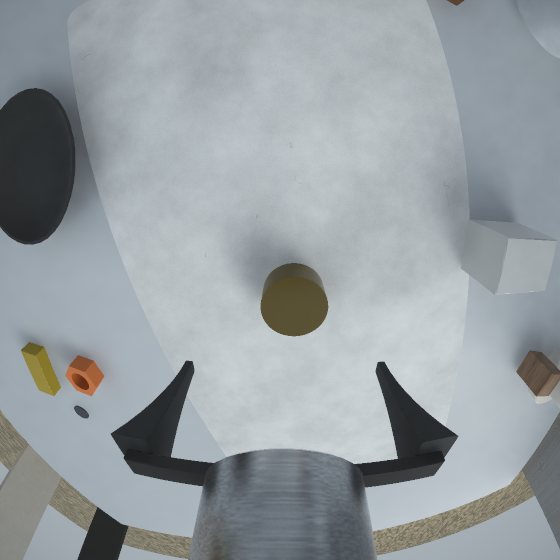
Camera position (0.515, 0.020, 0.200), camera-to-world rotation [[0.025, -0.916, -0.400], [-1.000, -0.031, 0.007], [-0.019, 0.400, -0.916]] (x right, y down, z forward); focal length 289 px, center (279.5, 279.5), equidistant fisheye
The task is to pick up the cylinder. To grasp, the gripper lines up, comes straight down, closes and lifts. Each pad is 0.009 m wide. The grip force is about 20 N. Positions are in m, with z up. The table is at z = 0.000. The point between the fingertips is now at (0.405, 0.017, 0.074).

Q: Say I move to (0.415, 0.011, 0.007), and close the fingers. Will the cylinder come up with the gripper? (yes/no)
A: yes

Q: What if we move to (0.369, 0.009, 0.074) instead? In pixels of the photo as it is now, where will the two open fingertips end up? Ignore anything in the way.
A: (213, 406) and (375, 406)
